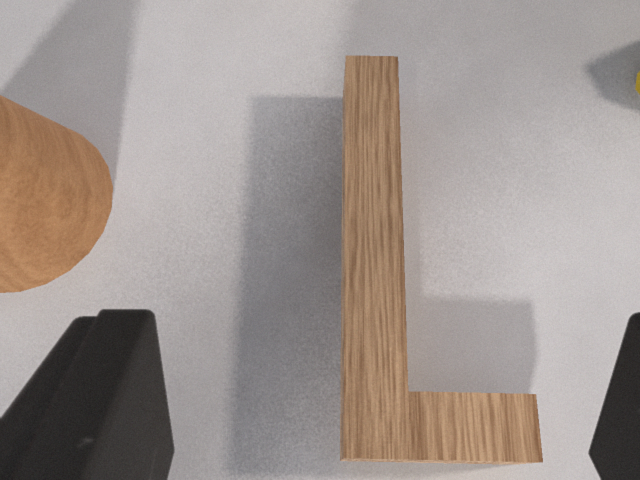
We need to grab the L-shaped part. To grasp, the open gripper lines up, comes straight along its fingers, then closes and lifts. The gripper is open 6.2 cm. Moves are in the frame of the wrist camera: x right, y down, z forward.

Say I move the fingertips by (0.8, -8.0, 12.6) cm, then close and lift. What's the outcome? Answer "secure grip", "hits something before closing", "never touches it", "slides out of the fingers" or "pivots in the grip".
secure grip
